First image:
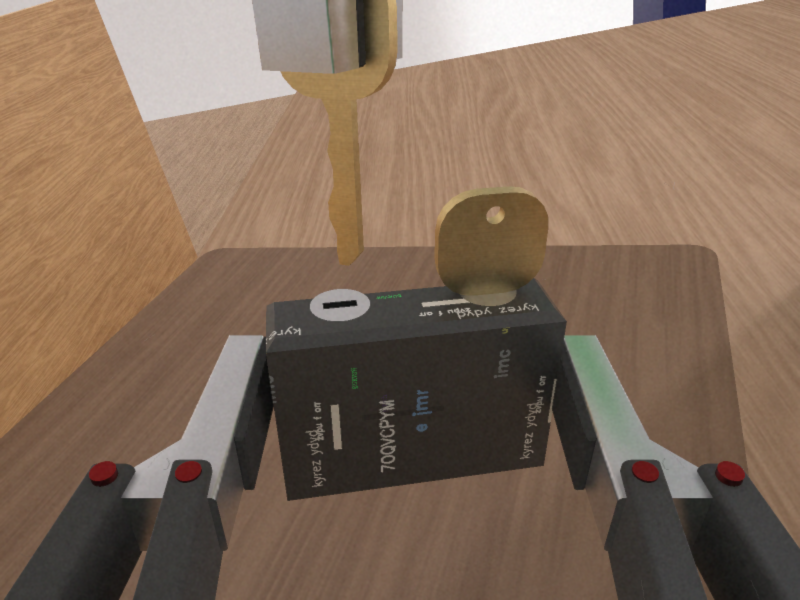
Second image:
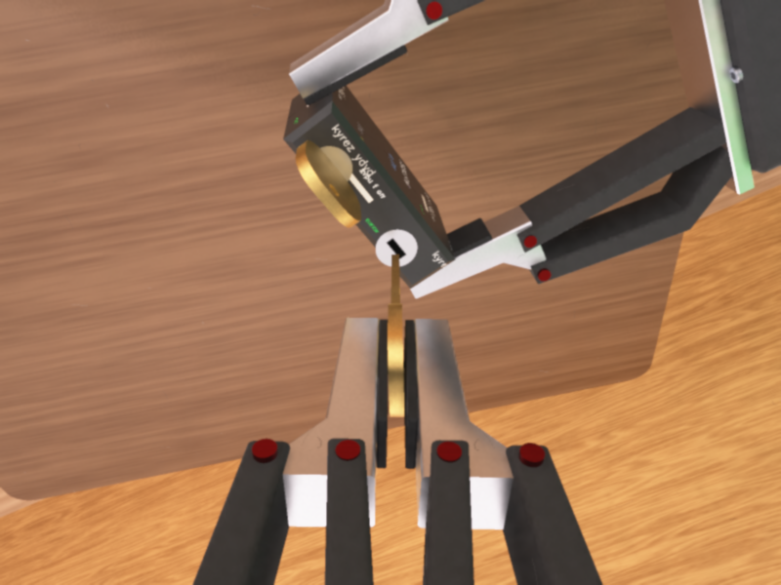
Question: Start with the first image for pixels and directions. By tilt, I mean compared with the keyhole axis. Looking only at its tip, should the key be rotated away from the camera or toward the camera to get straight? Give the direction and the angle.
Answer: Away from the camera, 6°
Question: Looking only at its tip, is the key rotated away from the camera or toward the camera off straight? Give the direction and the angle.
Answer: Toward the camera, 6°
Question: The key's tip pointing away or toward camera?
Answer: toward
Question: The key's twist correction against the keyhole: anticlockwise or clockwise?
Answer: The twist correction is anticlockwise.
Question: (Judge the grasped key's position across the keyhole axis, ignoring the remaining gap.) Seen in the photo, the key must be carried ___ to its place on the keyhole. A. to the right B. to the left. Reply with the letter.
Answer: B
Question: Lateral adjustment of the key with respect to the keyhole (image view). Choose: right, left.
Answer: Left
